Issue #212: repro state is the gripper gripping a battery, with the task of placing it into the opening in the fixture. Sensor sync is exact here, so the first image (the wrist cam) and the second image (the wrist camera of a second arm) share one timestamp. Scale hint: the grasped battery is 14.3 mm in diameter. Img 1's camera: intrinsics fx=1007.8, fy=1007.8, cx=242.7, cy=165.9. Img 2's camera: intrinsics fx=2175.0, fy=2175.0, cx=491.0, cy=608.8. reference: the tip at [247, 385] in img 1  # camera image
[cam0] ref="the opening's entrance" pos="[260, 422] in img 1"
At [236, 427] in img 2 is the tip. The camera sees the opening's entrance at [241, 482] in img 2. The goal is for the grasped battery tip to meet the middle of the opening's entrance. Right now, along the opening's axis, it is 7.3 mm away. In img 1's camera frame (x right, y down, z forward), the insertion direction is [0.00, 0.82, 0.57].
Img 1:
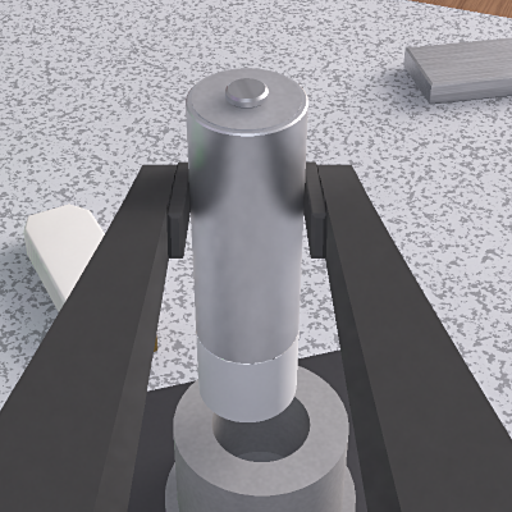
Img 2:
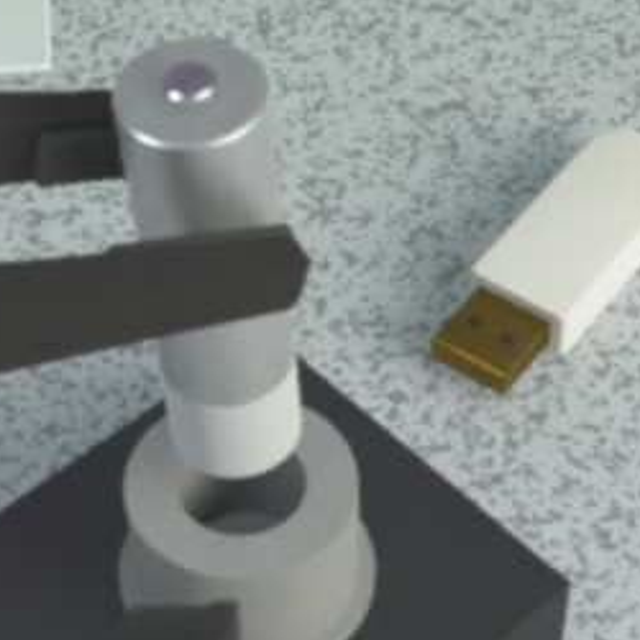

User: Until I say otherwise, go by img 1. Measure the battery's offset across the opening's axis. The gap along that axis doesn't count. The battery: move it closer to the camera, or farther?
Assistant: Closer

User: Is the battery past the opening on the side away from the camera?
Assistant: Yes

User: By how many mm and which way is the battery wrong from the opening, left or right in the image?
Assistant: 2 mm left

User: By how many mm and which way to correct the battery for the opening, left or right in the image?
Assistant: 2 mm right

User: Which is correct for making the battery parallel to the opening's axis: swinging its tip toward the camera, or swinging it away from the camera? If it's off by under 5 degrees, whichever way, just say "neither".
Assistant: neither
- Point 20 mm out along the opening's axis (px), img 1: [262, 324]
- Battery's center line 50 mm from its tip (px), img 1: [246, 97]
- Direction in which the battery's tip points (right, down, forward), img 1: [0.00, 0.80, 0.60]
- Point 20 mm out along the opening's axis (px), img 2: [233, 366]
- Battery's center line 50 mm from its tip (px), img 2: [190, 89]
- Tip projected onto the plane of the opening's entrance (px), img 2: [239, 468]
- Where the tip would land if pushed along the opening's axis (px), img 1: [247, 418]
